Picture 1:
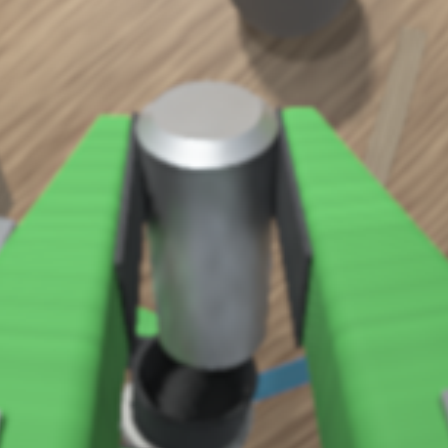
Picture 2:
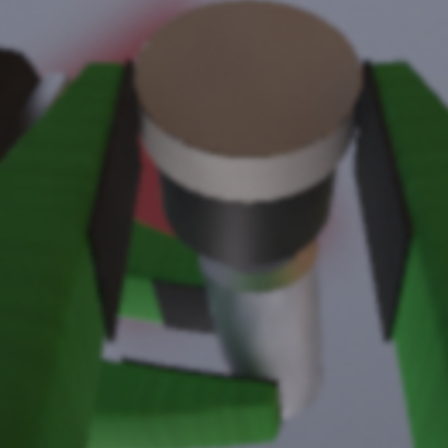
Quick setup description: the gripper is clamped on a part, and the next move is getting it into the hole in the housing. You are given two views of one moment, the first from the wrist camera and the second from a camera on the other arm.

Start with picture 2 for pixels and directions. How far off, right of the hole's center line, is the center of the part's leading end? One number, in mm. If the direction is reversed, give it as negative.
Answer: 2
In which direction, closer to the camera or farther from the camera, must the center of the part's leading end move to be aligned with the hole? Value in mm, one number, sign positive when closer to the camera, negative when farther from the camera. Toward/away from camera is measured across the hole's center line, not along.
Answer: 2
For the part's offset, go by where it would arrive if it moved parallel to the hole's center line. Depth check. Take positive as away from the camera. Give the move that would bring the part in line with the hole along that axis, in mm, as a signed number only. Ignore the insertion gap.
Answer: -2
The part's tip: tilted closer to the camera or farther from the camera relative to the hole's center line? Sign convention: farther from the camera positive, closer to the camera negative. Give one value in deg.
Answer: 7
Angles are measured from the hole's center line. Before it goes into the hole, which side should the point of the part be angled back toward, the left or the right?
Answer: It should be angled back toward the right.
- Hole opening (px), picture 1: (195, 373)
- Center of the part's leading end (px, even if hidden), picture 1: (212, 332)
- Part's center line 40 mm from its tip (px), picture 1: (207, 136)
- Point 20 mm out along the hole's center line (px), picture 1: (205, 315)
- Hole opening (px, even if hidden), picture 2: (247, 197)
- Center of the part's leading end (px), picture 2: (257, 239)
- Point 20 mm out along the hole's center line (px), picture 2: (246, 273)
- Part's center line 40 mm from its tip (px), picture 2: (274, 374)
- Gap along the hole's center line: 13 mm
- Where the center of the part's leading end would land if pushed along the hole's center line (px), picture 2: (259, 188)
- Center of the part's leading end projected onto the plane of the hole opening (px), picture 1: (205, 367)
